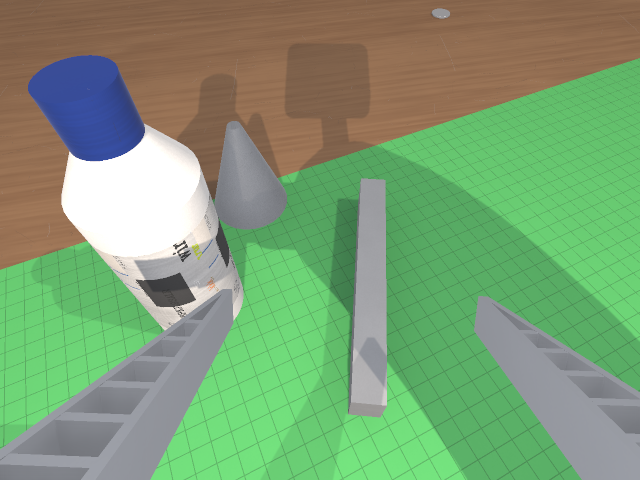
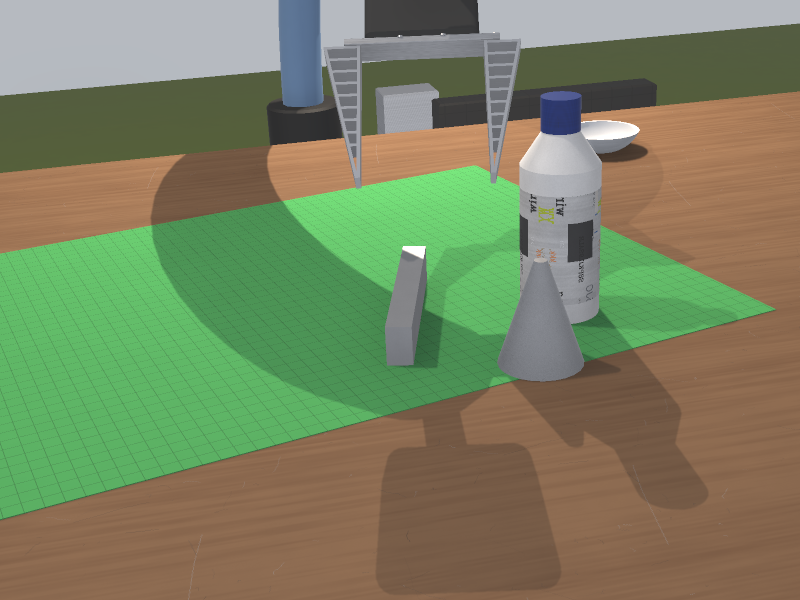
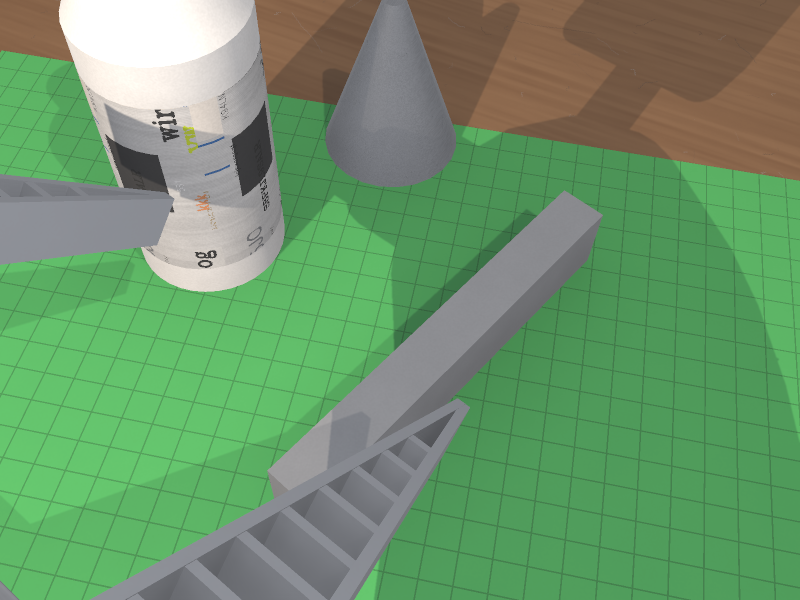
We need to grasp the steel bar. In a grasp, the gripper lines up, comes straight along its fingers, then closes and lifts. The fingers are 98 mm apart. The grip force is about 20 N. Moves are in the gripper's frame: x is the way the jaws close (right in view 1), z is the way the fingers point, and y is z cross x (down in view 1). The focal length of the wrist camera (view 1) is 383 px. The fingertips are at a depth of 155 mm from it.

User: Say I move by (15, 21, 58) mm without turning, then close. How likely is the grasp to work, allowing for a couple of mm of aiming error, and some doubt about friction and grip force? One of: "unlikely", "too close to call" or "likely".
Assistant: too close to call
